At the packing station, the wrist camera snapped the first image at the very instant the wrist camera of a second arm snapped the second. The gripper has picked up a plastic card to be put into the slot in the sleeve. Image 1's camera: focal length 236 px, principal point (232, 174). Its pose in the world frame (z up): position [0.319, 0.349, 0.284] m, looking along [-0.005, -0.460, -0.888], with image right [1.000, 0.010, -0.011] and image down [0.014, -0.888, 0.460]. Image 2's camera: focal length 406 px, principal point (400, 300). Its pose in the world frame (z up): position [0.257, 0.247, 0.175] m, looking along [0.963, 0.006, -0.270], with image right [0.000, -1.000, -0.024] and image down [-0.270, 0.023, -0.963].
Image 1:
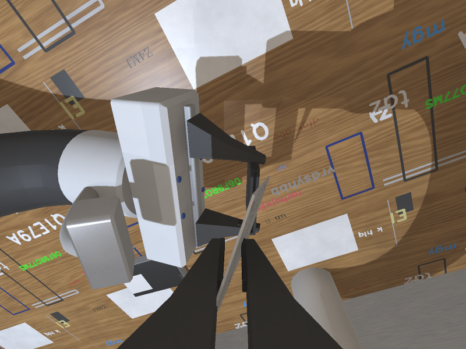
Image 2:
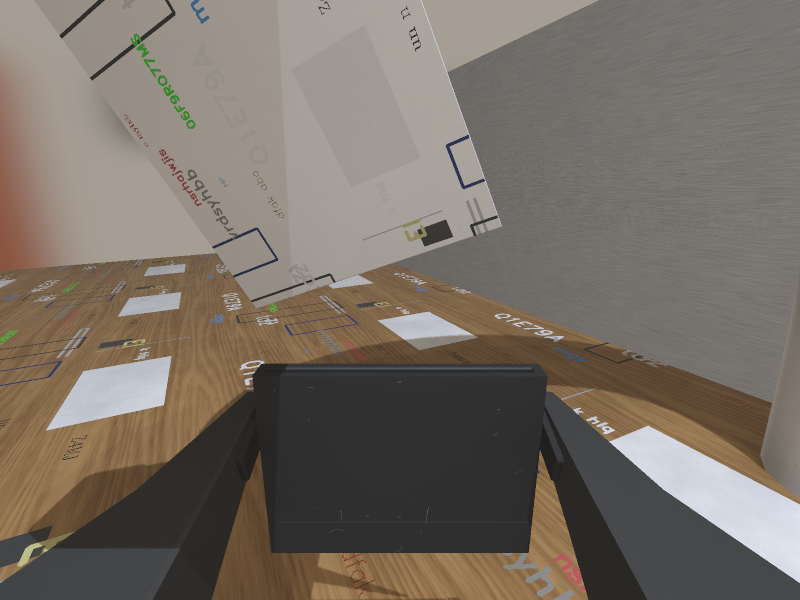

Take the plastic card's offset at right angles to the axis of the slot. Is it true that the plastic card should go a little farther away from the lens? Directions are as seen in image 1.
Yes

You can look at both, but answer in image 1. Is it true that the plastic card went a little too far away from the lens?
No

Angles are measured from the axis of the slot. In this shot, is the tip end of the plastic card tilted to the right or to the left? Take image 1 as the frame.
It's tilted to the right.

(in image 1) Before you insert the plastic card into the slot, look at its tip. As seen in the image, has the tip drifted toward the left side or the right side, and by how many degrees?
The right side, 7.8 degrees

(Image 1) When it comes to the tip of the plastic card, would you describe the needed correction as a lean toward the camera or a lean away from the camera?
Toward

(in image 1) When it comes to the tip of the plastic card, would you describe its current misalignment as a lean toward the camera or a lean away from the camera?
Away

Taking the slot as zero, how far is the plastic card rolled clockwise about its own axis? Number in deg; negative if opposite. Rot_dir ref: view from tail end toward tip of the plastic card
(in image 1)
15.4

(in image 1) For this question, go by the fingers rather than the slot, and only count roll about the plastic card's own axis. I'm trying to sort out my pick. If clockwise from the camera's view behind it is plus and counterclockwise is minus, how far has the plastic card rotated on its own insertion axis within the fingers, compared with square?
17.9°

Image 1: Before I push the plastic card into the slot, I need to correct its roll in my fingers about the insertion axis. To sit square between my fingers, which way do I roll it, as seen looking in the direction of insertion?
Counterclockwise
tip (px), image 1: (255, 214)
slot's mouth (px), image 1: (253, 205)
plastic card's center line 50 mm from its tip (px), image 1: (243, 240)
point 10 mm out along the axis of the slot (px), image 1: (254, 213)
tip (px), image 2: (363, 272)
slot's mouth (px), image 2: (399, 369)
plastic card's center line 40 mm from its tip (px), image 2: (240, 51)
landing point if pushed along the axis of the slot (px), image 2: (365, 370)
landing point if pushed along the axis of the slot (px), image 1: (253, 197)

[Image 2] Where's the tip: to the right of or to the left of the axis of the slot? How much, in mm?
left, 7.0 mm

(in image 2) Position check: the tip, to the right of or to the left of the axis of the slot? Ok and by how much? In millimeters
left, 7.0 mm

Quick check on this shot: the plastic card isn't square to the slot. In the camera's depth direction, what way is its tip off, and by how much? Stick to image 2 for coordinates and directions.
Away from the camera, 11.3°
